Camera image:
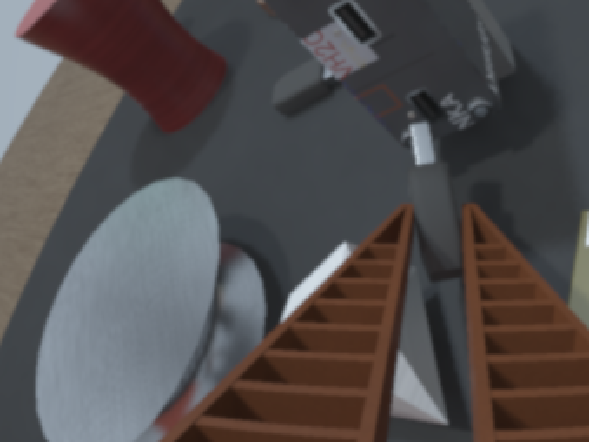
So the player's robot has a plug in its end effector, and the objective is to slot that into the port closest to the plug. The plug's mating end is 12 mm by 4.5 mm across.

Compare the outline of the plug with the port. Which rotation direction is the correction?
Counterclockwise

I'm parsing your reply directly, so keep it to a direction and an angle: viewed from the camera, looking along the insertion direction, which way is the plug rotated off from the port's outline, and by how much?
clockwise 29°

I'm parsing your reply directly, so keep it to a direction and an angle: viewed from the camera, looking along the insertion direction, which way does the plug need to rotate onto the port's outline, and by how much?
counterclockwise 29°

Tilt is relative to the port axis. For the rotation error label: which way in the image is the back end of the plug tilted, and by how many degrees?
Right, 6°

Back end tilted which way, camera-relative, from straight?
Away from the camera.

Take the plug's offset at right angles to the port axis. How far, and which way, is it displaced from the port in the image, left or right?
2.9 mm left
